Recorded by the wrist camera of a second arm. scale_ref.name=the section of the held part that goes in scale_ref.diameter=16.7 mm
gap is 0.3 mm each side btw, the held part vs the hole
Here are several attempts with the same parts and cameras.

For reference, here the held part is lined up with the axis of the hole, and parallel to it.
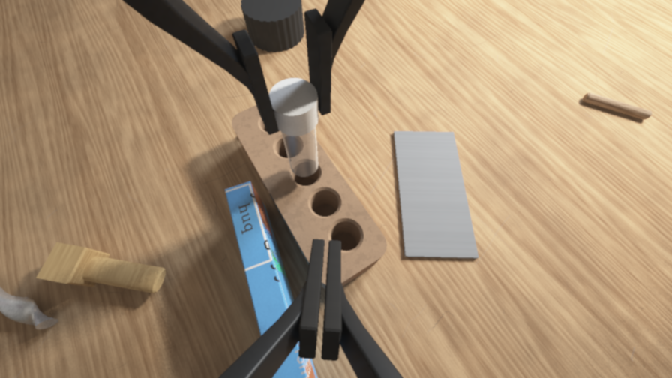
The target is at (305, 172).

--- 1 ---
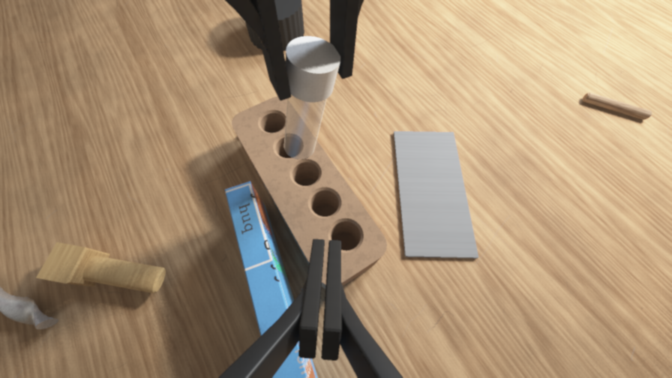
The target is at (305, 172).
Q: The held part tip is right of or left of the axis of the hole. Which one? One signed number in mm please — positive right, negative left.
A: -1

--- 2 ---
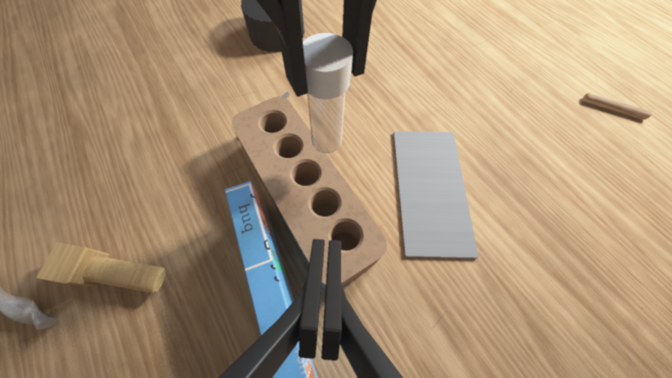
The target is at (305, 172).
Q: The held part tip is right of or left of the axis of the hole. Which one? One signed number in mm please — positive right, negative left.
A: 14

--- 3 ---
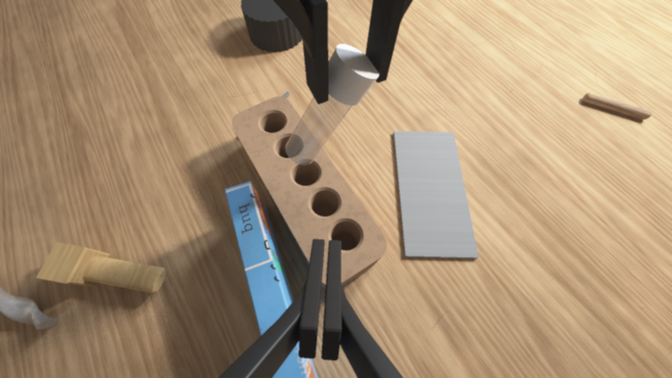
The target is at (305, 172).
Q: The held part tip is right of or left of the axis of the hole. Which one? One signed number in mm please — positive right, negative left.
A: -2

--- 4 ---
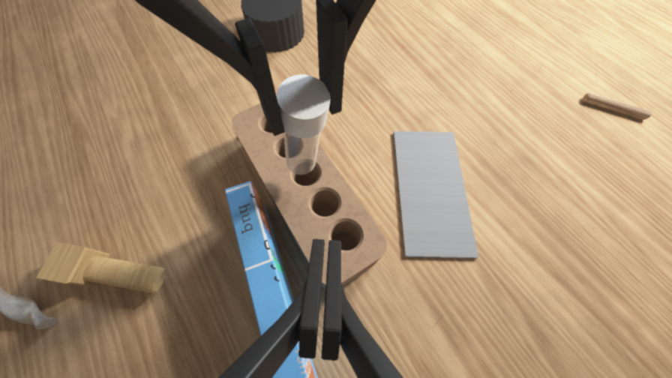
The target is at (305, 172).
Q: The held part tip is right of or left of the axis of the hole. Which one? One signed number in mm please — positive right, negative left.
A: -2
